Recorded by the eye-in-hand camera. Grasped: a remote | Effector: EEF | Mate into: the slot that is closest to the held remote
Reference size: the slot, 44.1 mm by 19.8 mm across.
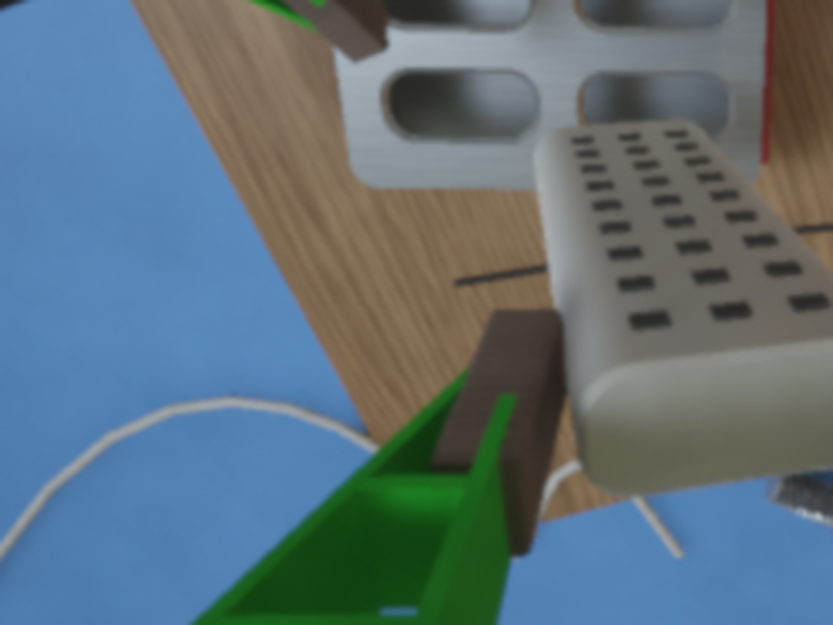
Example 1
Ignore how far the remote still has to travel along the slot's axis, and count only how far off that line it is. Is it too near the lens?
Yes
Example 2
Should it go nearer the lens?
No
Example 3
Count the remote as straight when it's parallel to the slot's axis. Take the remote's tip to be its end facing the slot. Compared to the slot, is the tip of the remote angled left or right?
Left.
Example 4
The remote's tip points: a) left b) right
a
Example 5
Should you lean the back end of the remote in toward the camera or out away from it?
away
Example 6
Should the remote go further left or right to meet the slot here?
right
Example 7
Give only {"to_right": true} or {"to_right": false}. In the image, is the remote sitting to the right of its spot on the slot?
{"to_right": false}
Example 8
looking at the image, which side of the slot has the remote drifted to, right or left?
left
